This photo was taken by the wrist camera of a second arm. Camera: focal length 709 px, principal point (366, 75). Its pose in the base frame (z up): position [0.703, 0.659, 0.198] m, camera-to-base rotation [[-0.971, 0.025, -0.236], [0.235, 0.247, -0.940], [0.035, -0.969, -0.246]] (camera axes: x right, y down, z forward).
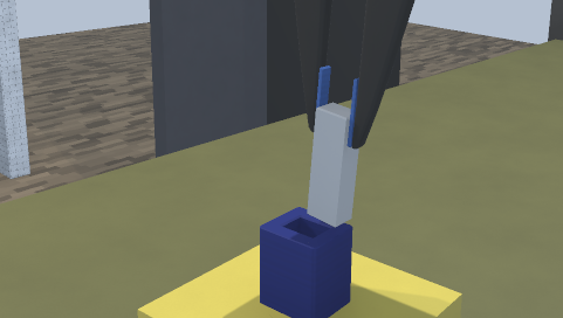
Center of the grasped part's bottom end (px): (329, 217)
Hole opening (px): (306, 226)
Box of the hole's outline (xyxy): [281, 215, 330, 237]
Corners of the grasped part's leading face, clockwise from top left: (309, 214), (323, 207), (349, 219), (335, 227)
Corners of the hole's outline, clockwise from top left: (281, 225), (300, 215), (330, 226), (312, 237)
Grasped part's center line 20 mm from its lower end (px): (333, 170)
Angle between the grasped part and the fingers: 0 deg
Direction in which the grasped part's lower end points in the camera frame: [-0.10, 0.95, 0.30]
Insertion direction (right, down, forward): [-0.03, 0.97, 0.25]
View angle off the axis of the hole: 64 deg
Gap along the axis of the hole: 7 mm
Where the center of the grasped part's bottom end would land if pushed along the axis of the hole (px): (328, 234)
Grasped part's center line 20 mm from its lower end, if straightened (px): (330, 169)
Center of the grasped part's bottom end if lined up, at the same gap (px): (306, 209)

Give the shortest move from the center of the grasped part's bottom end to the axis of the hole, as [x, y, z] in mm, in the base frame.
[7.5, -8.3, 0.0]

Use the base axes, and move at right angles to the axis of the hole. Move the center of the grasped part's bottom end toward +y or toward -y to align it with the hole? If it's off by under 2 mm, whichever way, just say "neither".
-y

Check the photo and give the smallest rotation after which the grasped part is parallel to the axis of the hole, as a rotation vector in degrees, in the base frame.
[4, 3, 0]

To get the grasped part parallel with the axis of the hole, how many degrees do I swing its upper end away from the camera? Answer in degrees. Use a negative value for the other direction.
+3

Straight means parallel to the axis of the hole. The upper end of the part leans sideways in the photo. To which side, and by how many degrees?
Right, 4°

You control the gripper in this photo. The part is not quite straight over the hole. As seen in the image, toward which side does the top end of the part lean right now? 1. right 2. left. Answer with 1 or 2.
1

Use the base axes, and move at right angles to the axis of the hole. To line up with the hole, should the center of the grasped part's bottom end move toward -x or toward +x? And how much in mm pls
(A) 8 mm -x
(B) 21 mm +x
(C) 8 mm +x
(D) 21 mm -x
C

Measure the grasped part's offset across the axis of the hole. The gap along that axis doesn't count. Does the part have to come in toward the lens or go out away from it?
out

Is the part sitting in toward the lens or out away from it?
in
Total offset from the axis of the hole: 11 mm
